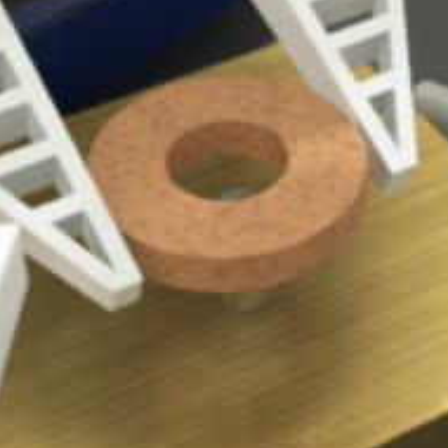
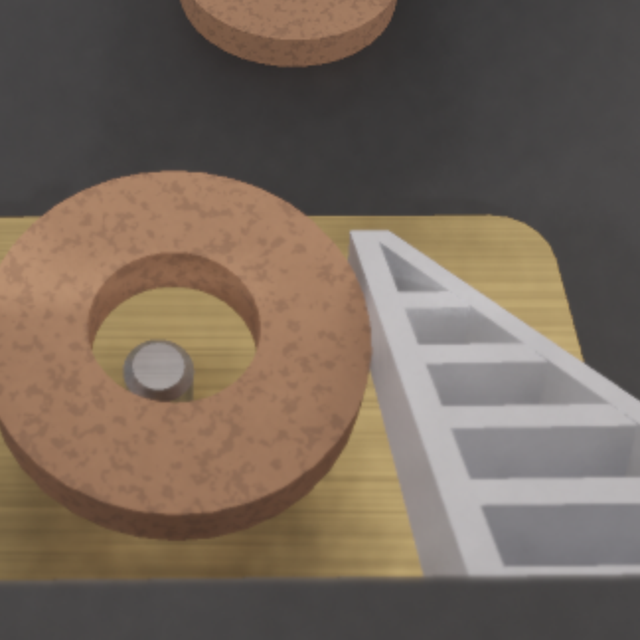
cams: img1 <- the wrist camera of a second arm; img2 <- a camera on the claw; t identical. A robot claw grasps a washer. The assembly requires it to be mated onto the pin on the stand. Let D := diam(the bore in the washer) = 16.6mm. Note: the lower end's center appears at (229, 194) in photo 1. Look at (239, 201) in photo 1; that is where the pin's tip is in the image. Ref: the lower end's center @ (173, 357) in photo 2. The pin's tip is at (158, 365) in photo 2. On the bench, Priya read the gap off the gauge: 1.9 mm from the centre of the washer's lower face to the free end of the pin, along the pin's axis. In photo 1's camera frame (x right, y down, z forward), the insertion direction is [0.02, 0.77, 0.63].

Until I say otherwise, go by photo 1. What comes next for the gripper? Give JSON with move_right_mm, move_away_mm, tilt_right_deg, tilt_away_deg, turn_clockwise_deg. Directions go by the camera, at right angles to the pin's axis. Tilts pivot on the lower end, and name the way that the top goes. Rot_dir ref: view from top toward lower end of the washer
{"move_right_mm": 1.4, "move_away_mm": 0.6, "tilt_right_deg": 0, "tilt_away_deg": 0, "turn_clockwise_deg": 0}
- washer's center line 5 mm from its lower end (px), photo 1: (227, 167)
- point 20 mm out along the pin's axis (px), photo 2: (156, 254)
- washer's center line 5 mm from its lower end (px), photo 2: (173, 331)
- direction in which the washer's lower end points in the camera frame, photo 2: [0.04, 0.63, 0.78]
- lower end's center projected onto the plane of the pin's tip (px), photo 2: (173, 366)
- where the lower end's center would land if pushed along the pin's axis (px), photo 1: (229, 205)
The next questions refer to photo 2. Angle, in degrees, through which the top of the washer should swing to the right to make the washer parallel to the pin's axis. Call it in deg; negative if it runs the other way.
0.2
